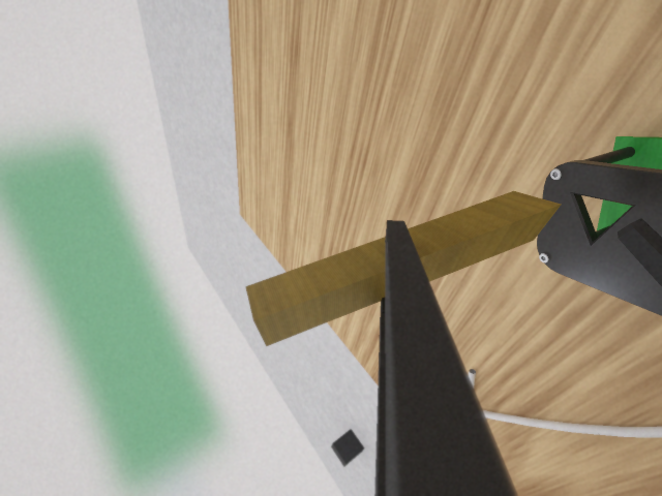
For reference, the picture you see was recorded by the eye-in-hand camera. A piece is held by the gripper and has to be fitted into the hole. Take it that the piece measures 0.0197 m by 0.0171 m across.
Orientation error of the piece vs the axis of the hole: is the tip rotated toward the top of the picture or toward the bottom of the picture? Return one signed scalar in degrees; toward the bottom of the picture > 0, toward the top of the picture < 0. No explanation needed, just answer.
-1

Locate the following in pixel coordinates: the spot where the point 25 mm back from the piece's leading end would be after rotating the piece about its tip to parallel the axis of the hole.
(481, 230)

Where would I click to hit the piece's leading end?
(535, 212)

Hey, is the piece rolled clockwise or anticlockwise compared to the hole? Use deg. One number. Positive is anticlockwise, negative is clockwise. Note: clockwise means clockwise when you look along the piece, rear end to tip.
0

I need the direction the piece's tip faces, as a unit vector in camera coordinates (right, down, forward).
[0.92, -0.32, 0.20]

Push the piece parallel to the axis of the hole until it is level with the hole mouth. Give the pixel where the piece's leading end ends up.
(589, 193)

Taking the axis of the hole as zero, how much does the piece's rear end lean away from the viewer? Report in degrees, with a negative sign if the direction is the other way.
8

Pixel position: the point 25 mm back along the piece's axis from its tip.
(476, 234)

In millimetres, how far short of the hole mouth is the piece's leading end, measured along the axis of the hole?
29.2 mm

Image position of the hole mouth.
(596, 214)
